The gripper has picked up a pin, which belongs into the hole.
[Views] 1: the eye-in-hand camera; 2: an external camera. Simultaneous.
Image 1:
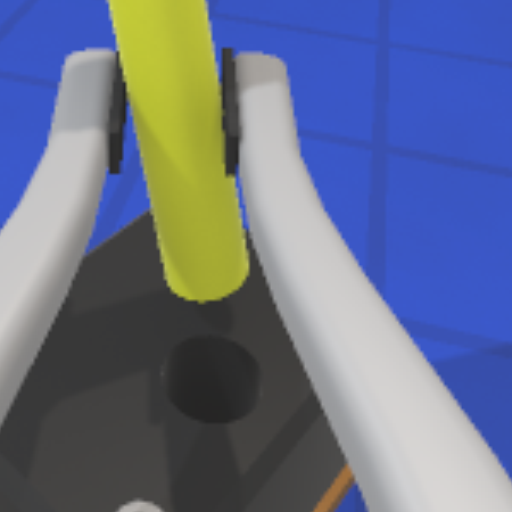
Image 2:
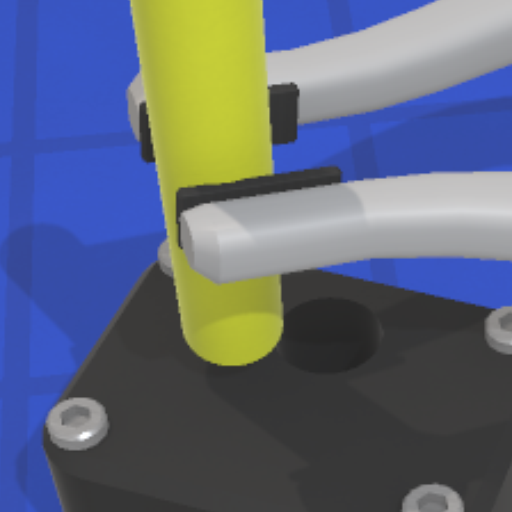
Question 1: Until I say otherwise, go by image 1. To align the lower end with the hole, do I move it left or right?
right
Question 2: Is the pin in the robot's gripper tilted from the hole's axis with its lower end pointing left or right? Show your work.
Lower end at [208, 277]
30 mm back along its center line: [174, 92]
If it were straight, that would be at [226, 91]
The difference has a component of 52.1 px left
At about 7.91 px/mm, that's 52.1 / 7.91 = 6.6 mm
Its top leans asin(6.6 / 30) = 13° that way, so its lower end points right
Final answer: right
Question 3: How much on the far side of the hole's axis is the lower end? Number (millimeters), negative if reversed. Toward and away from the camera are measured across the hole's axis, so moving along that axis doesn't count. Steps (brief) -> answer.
Image 1: lower end at [208, 277], hole at [212, 377]
Image 2: lower end at [233, 330], hole at [328, 335]
Let g be the gap along the axis, d the offset away from image 1's camera, and s the offset to the right in image 1
s ≈ -1.8 mm
In image 1 it looks 12.1 mm out along the axis: 0.66 g + 0.76 d + 0.01 s = 12.1
In image 2 it looks -10.9 mm across the axis (right is positive): -0.99 d - 0.14 s = -10.9
Solving: g = 5.4 mm, d = 11.3 mm
Final answer: +11.3
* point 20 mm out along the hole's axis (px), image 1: [225, 254]
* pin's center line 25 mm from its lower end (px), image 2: [218, 197]
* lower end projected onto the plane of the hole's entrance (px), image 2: [238, 363]
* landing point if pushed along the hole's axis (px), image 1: [205, 306]
